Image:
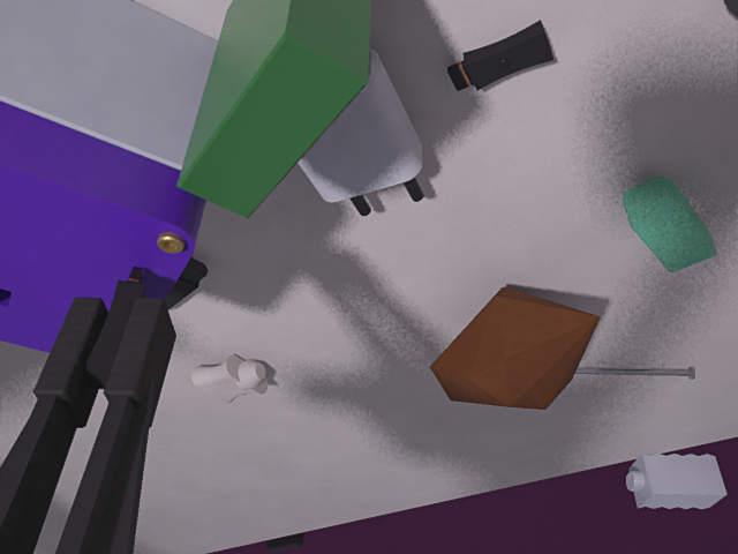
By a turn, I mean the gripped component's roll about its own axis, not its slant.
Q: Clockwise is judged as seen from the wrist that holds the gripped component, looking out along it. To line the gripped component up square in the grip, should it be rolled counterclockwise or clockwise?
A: counterclockwise

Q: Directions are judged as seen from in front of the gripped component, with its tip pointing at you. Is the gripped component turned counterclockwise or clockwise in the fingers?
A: counterclockwise

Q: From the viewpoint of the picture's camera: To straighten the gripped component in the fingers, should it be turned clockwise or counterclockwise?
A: counterclockwise

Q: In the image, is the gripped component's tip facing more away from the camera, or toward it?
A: away
